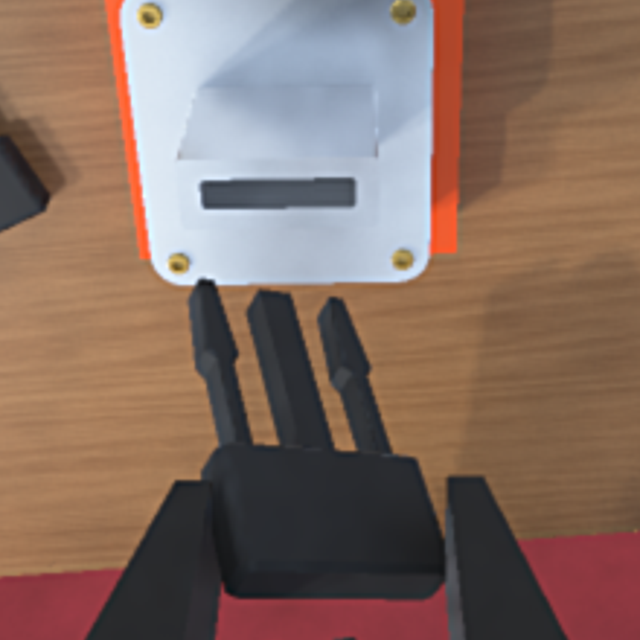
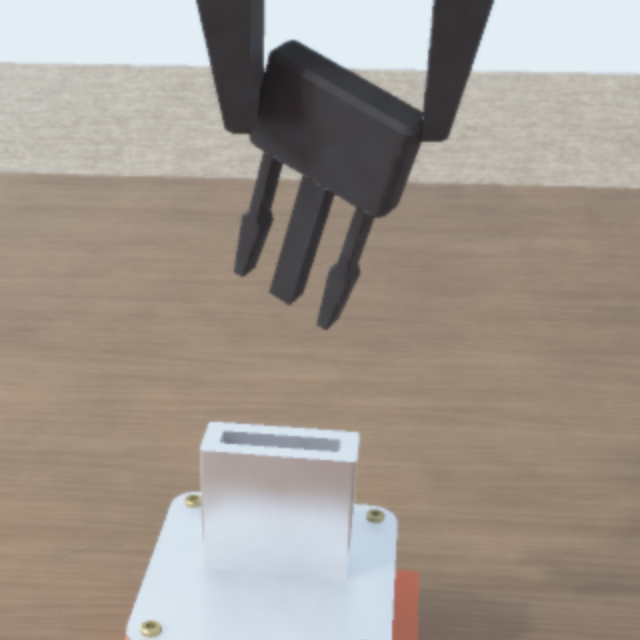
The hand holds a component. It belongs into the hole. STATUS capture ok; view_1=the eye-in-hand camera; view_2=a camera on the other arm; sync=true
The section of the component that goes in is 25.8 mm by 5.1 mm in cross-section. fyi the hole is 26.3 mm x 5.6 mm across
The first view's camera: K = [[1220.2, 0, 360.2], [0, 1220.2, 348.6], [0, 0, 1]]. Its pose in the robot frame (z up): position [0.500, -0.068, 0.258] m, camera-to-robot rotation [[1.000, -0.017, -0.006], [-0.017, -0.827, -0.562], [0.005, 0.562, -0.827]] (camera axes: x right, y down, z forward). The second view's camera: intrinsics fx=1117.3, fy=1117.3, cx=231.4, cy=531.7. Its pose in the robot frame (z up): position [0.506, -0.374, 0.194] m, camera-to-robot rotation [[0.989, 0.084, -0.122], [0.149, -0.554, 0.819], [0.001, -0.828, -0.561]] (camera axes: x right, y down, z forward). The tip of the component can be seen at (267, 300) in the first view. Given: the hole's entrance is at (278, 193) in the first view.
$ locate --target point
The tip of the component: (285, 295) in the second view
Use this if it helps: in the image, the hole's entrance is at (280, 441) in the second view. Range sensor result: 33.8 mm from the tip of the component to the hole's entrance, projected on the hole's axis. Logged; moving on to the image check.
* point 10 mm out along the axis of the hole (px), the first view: (275, 222)
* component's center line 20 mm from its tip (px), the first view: (296, 408)
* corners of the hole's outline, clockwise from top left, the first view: (198, 180), (356, 177), (357, 207), (201, 210)
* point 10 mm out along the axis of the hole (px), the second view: (281, 400)
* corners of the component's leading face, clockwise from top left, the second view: (232, 271), (246, 260), (339, 318), (325, 330)
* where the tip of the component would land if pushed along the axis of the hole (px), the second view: (281, 441)
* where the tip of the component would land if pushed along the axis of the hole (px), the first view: (279, 193)
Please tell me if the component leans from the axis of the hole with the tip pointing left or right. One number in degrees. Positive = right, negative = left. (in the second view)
-12
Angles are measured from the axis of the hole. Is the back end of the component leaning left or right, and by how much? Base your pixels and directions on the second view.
Right, 12°
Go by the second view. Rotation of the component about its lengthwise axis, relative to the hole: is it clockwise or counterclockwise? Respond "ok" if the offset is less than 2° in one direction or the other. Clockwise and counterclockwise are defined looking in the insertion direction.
clockwise
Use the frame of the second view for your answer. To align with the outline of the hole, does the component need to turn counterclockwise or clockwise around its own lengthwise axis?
counterclockwise
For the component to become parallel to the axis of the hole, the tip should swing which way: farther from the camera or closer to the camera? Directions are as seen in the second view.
closer
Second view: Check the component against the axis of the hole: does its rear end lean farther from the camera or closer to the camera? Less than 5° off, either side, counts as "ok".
closer
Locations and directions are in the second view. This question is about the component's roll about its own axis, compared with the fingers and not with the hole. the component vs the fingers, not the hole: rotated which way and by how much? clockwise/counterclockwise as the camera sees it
clockwise, 27°
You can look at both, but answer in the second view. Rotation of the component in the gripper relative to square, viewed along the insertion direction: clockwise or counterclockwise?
Clockwise
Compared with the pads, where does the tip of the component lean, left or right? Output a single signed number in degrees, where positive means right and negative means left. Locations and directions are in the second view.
-14
